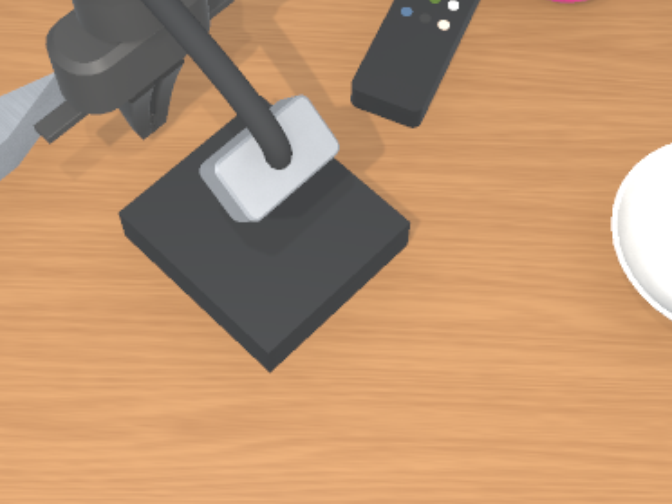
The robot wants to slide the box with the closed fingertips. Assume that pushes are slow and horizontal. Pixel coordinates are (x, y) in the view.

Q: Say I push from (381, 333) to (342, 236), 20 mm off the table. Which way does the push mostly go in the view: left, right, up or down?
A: up

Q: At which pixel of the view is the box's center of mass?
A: (265, 229)

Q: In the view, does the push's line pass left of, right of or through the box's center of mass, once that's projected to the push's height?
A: Right of it

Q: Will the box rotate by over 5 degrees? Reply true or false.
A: true
